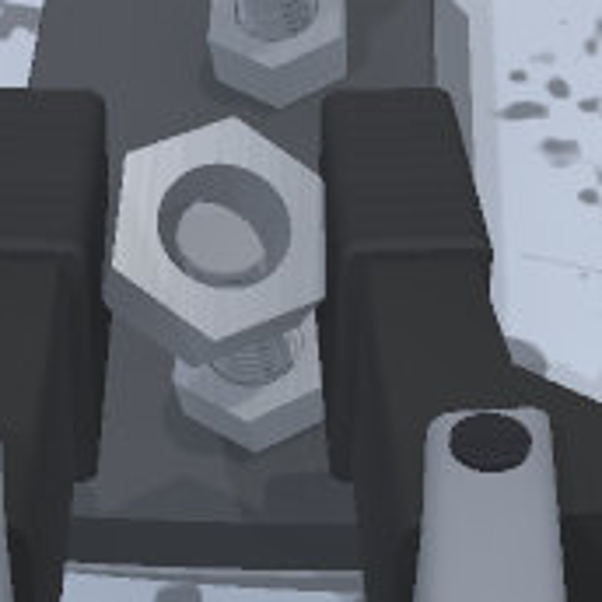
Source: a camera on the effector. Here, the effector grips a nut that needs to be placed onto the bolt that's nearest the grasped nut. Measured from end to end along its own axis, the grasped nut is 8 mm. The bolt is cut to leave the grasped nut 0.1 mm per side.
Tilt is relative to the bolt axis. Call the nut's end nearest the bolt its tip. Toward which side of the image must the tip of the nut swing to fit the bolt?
Right
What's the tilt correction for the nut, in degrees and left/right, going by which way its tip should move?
16° right
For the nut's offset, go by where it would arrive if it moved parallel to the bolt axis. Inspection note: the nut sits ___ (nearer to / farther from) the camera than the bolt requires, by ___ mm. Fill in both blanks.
Nearer to, 13.0 mm
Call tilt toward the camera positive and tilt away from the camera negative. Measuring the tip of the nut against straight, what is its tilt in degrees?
-16°
